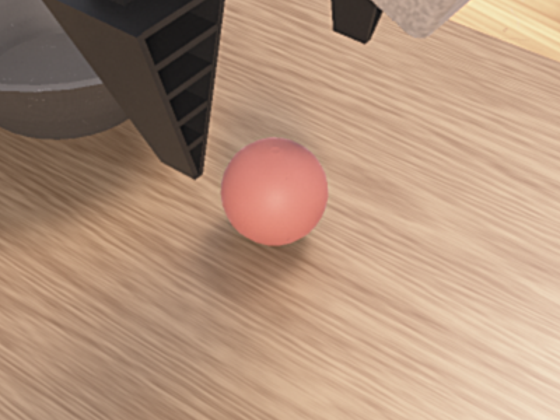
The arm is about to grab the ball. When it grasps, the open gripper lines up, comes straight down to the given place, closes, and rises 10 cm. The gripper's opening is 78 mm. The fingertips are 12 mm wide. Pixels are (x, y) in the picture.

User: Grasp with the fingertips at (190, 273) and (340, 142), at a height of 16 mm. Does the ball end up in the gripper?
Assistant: Yes
